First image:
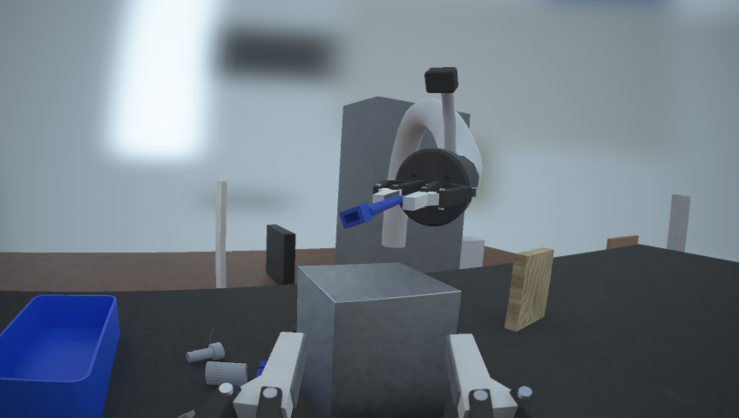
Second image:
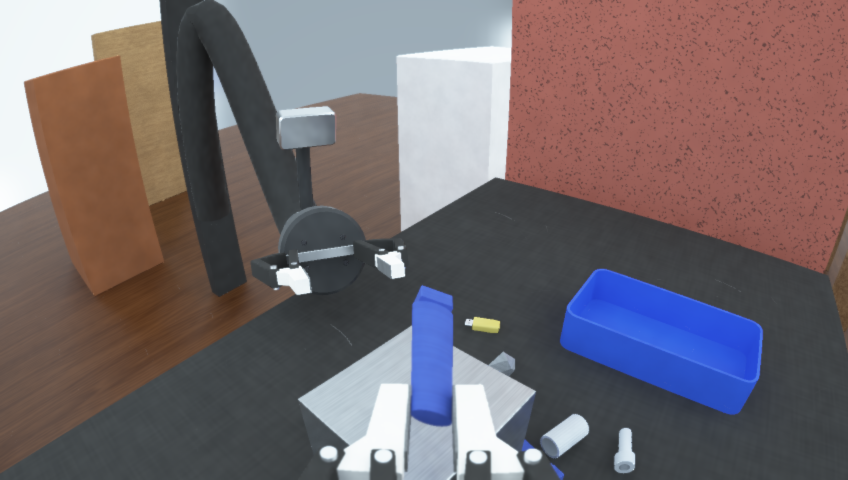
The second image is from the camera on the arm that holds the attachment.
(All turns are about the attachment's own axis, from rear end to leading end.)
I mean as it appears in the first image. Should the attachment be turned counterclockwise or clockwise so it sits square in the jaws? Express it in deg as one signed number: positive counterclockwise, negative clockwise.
-21.6

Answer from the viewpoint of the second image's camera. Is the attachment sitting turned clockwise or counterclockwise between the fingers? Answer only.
Clockwise

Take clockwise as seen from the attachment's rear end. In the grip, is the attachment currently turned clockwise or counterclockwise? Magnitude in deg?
21.6° clockwise

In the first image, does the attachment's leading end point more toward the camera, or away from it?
Toward
